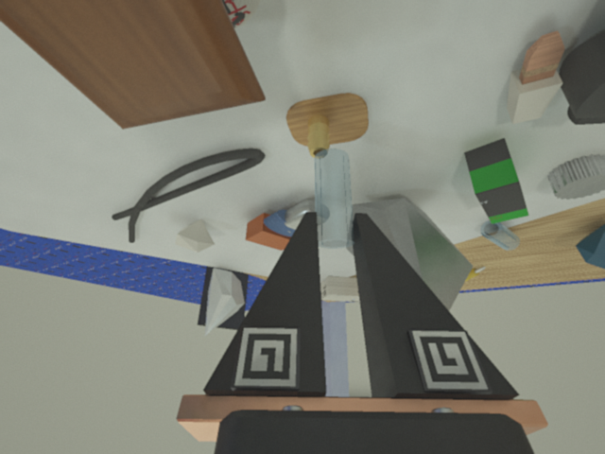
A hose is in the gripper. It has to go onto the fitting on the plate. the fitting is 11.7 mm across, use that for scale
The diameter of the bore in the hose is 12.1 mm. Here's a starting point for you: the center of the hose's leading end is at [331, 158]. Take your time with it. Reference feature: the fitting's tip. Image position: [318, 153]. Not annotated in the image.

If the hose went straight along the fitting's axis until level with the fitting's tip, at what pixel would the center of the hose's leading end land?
[331, 153]
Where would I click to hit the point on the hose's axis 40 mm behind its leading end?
[334, 232]
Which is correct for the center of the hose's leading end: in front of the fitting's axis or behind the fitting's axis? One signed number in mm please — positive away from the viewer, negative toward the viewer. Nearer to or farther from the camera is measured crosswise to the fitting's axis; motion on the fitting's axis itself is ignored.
0.8
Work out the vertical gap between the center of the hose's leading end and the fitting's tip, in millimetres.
2.8 mm
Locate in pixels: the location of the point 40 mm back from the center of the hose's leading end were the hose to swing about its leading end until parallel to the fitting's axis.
[333, 229]
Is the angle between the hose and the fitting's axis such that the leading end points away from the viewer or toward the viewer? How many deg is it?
Toward, 6°
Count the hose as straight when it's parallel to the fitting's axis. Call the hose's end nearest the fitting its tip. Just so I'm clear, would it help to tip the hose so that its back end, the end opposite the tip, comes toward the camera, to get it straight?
Yes
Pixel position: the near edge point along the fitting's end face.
[318, 147]
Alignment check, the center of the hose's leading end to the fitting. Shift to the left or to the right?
Left
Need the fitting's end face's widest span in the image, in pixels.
18 px
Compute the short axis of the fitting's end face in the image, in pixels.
11 px
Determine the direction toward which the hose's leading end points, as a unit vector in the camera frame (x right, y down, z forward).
[0.00, -0.95, 0.32]
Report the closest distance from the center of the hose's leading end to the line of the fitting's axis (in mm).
6.6 mm
